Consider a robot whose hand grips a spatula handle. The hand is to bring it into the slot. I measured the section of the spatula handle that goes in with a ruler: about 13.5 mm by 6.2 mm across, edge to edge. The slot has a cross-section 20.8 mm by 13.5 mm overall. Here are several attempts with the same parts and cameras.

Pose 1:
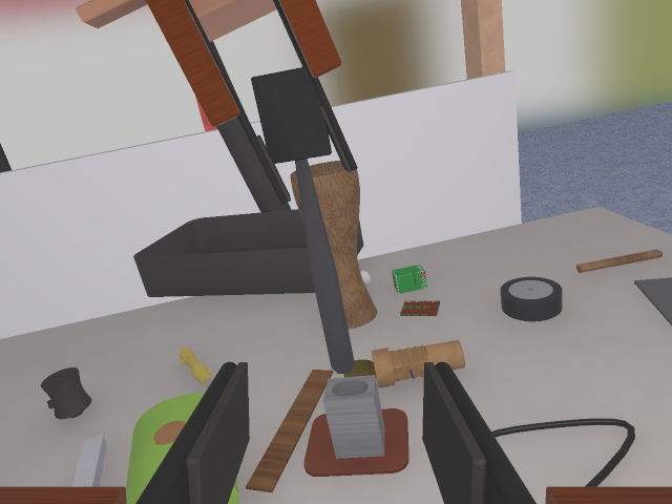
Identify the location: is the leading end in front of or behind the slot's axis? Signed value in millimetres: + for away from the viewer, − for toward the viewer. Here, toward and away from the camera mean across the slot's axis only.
+1.3
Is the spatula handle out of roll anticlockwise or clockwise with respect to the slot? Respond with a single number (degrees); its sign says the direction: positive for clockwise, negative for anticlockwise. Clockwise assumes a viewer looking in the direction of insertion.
0
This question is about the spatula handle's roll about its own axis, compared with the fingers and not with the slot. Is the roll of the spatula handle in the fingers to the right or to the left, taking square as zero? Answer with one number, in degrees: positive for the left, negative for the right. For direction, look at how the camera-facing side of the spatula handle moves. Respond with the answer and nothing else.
+15

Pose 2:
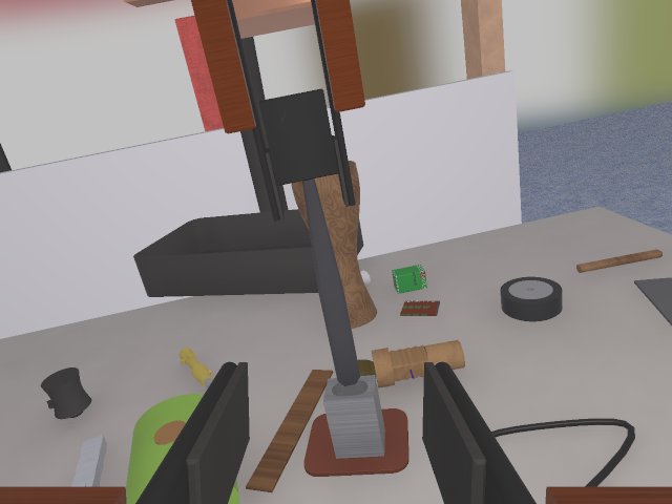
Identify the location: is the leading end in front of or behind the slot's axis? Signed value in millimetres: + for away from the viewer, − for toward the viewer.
+4.1
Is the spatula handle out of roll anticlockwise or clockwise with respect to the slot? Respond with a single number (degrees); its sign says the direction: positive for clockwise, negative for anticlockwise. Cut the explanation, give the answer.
-12
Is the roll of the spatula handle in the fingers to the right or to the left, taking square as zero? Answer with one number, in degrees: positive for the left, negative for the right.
-1

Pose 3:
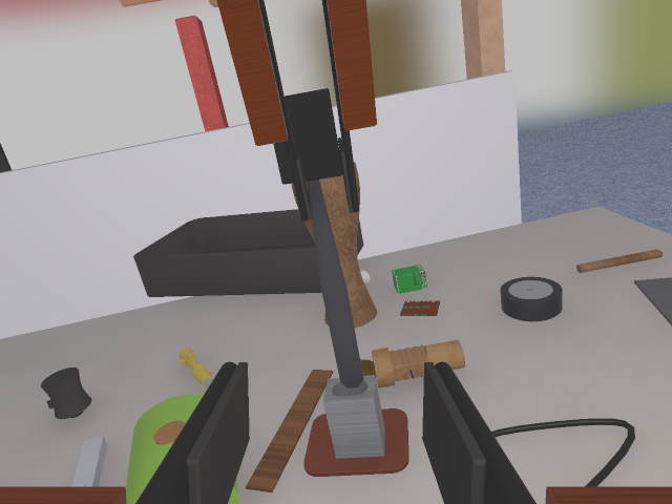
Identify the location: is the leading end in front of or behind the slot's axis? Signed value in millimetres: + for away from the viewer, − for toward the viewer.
+1.3
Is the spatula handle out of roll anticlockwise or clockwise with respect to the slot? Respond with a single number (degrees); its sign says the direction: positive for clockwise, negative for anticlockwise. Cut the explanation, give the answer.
0
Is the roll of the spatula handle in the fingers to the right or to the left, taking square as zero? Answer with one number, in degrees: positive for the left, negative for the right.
+9
